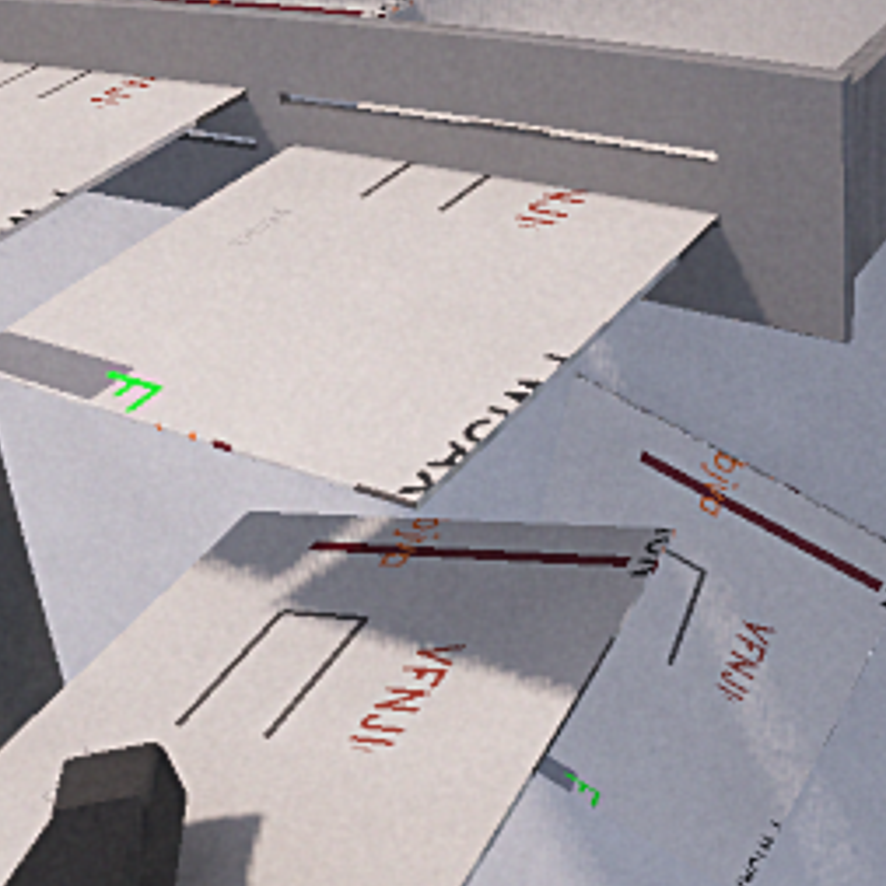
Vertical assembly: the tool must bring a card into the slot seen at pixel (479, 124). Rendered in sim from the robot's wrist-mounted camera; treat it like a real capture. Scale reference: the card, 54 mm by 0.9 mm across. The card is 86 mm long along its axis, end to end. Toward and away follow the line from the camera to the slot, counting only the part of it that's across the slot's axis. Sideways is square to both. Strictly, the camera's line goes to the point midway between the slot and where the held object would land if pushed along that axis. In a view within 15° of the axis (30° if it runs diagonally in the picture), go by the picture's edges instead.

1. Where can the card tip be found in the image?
[449, 522]
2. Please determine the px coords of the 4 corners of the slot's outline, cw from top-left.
[284, 93], [708, 152], [709, 166], [286, 105]
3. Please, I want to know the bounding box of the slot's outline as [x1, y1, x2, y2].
[284, 93, 709, 166]
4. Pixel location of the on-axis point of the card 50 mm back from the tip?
[229, 785]
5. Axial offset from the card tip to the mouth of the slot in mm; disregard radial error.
11.6 mm
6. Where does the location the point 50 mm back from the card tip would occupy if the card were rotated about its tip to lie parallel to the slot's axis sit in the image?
[158, 801]
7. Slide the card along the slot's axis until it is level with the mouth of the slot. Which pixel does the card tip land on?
[503, 469]
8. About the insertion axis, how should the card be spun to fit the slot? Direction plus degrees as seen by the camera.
CW 8°
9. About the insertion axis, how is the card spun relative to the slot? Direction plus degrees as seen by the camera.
CCW 8°
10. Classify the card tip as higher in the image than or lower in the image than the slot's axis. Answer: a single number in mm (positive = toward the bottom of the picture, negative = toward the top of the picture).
31.0
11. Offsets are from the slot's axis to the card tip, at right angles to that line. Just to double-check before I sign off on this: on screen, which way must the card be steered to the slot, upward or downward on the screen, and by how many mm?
Upward, 31.0 mm
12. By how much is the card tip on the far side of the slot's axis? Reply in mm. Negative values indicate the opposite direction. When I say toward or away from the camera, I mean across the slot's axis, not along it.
31.9
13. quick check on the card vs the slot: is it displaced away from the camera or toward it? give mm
away from the camera, 31.9 mm
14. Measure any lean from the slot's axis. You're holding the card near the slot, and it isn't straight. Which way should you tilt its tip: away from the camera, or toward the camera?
toward
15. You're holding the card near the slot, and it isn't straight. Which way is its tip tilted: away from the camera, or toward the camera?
away
